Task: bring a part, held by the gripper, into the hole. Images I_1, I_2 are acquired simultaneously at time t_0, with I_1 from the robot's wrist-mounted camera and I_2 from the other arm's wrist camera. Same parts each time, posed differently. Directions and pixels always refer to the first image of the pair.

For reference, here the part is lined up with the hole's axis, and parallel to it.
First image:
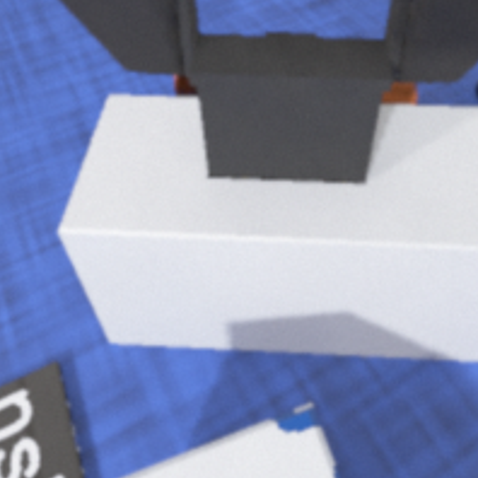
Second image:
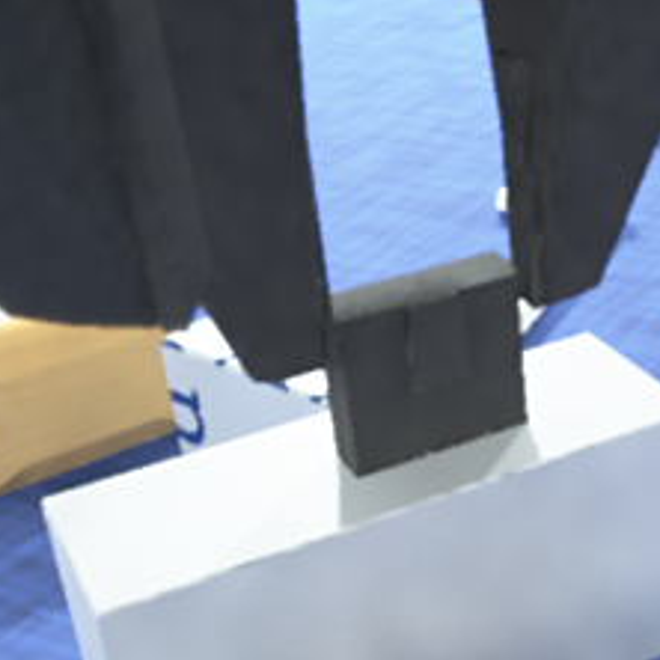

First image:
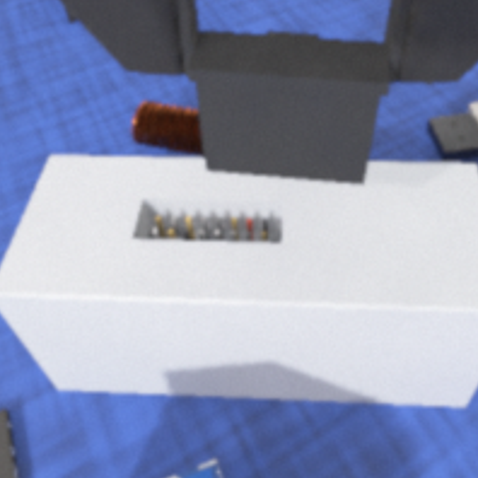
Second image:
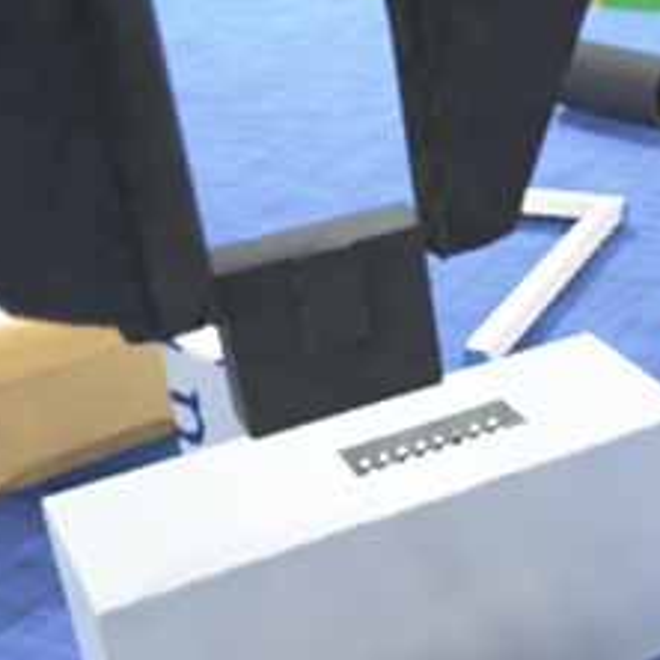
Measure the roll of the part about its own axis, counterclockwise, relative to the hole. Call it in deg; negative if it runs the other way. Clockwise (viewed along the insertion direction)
-3

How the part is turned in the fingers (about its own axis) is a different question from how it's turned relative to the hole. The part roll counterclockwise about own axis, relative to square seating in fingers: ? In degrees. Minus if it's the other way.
-3

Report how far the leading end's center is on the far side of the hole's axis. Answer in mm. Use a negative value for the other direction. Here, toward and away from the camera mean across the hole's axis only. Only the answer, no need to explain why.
+2

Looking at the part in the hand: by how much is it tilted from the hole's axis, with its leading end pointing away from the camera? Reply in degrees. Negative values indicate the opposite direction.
+1

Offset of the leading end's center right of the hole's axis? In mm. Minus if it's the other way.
+13
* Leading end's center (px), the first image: (286, 159)
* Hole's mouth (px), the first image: (209, 219)

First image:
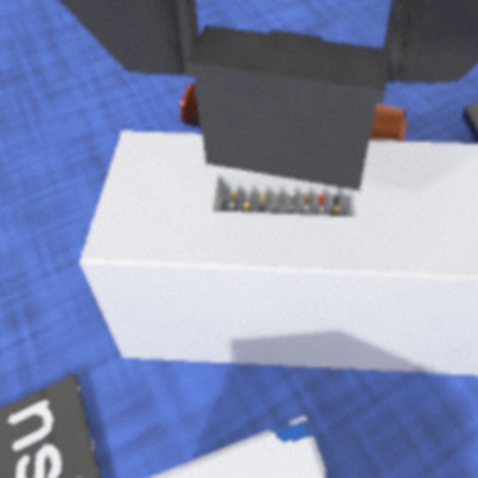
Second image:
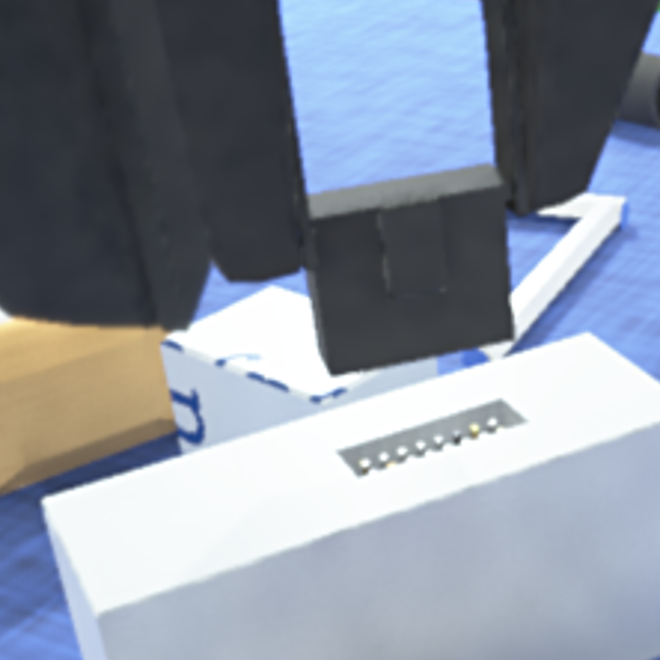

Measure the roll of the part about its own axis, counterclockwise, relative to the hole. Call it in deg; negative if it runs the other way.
-10

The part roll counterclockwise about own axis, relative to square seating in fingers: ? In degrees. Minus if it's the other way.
-10

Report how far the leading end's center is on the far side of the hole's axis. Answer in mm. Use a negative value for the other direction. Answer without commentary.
-2

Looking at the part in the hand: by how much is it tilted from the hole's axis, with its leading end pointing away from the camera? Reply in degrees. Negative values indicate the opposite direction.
0

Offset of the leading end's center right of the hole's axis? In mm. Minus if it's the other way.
0
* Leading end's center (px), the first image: (286, 159)
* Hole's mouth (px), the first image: (284, 194)

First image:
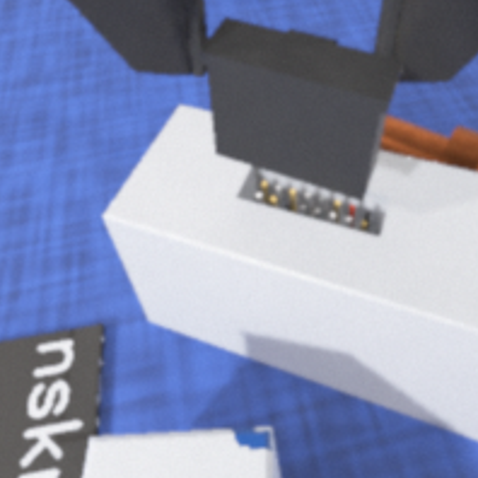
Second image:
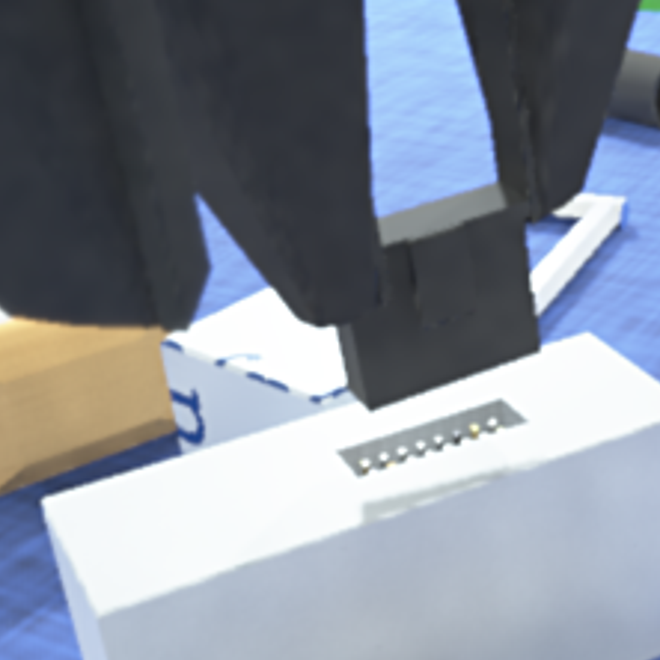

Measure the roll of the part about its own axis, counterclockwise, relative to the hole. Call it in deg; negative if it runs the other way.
-2

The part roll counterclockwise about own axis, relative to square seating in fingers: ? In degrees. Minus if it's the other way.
-19

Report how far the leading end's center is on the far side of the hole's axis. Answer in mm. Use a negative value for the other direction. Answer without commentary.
+1

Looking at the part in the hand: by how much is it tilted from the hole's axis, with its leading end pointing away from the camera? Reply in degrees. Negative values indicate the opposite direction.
+1

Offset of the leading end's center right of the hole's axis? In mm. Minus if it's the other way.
-2
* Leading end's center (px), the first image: (295, 160)
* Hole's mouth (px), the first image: (312, 196)

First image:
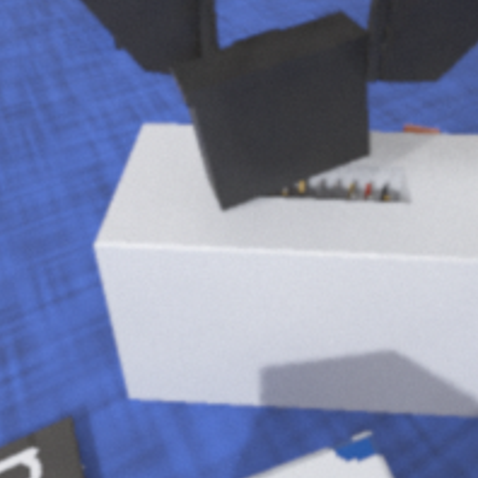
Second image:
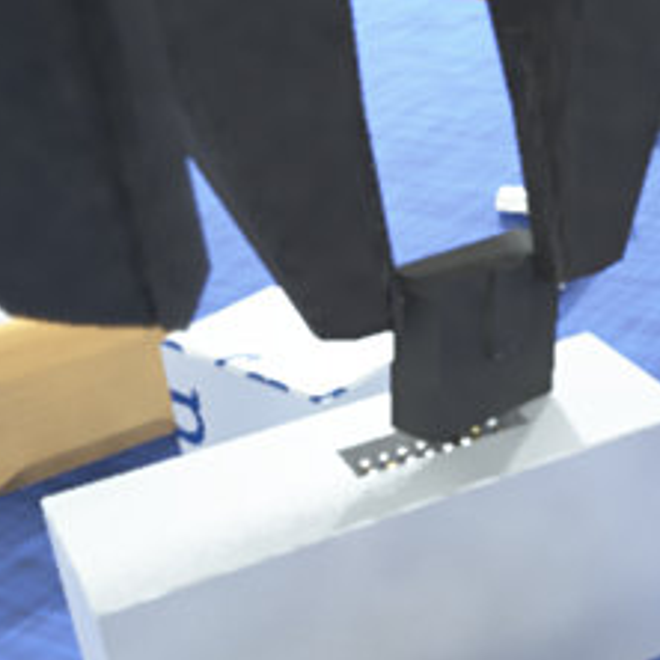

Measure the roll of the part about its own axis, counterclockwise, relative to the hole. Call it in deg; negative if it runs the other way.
+24

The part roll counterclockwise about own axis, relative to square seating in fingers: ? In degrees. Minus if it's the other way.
+24

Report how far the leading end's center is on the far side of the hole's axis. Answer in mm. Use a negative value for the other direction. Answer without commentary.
0

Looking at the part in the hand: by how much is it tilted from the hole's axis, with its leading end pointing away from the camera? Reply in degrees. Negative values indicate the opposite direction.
+2

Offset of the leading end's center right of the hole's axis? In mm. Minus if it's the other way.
-6
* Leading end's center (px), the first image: (288, 168)
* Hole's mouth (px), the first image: (327, 181)

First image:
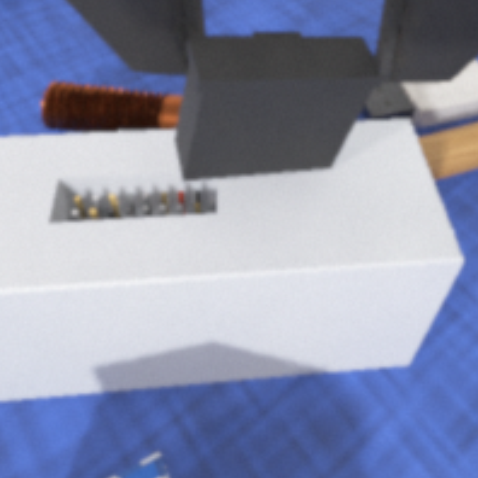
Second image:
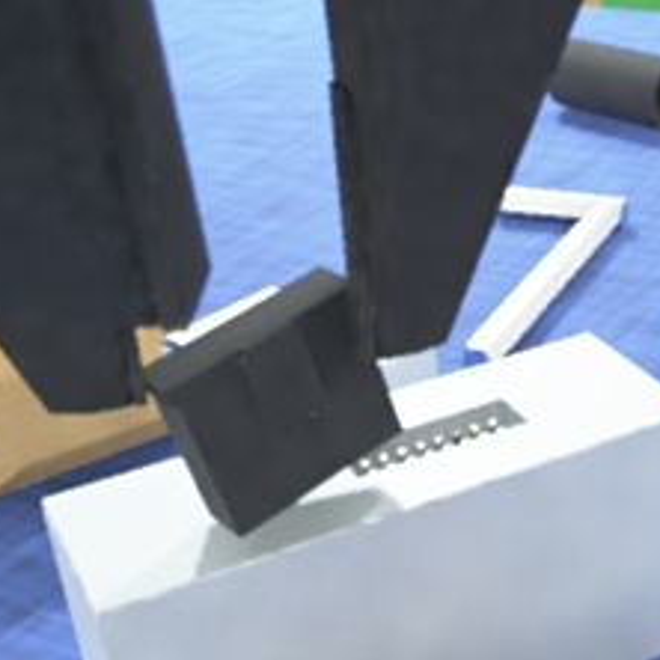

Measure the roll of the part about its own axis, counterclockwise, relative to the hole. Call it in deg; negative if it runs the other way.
+10

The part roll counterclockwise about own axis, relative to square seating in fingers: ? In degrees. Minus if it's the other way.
+19

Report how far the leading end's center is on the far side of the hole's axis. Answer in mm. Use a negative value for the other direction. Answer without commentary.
+3

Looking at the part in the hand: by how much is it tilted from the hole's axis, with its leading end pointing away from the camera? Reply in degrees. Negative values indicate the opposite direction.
+3

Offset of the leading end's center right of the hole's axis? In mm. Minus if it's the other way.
+18
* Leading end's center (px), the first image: (253, 155)
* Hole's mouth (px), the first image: (136, 195)
